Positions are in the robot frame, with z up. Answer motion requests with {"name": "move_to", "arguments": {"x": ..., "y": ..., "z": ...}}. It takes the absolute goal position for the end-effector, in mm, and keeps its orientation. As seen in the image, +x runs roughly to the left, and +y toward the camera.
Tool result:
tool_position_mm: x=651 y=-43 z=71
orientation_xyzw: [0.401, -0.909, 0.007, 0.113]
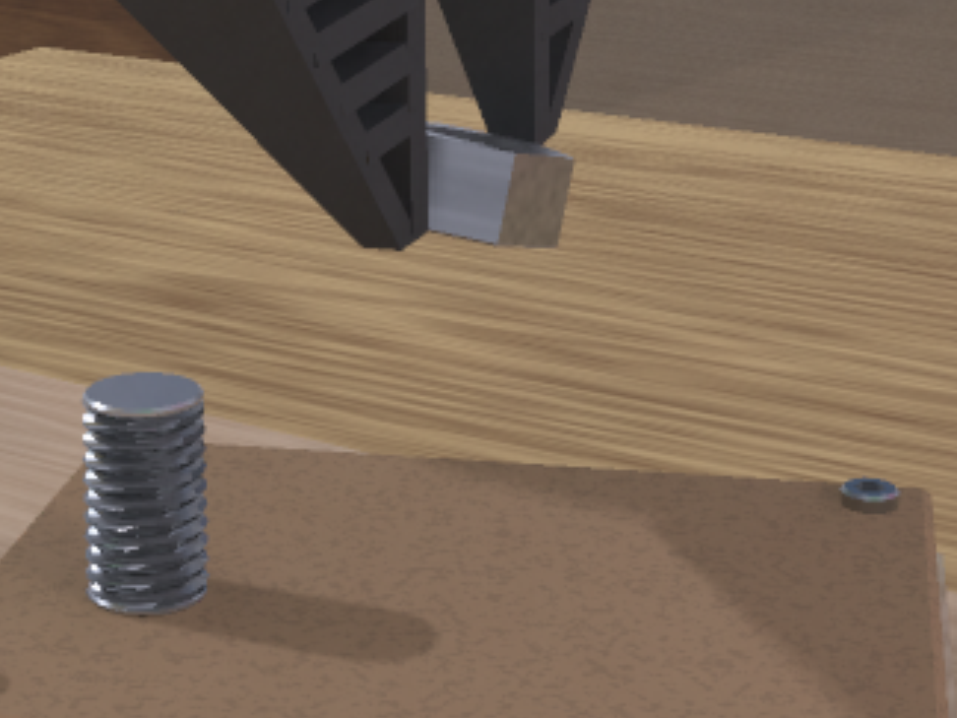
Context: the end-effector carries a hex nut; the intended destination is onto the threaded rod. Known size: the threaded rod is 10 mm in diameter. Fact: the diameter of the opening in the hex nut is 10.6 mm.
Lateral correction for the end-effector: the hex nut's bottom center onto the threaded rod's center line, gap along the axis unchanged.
{"name": "move_to", "arguments": {"x": 681, "y": -13, "z": 71}}
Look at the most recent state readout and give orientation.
[0.401, -0.909, 0.007, 0.113]
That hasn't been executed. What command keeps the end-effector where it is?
{"name": "move_to", "arguments": {"x": 651, "y": -43, "z": 71}}
